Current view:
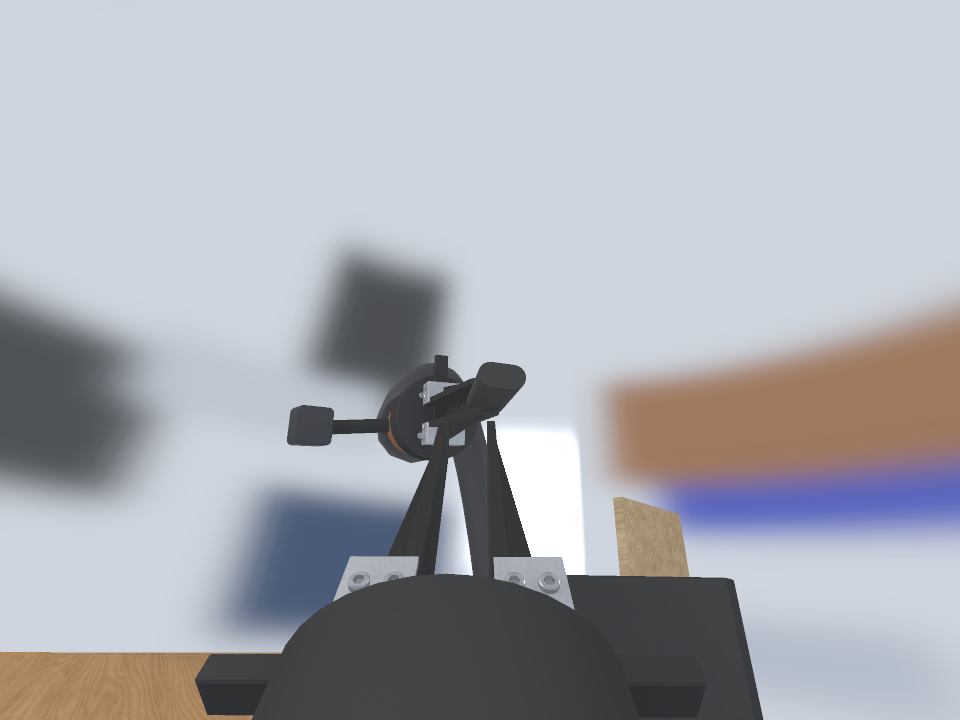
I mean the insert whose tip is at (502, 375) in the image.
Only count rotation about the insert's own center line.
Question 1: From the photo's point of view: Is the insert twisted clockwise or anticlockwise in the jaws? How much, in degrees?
Clockwise, 6°
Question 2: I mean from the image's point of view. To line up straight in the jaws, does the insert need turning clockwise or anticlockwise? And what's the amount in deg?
Anticlockwise, 6°
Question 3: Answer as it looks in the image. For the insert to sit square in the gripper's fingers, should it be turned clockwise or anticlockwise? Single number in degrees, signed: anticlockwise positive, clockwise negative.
6
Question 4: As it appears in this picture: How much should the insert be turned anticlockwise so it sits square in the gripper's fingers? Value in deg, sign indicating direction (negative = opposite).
6
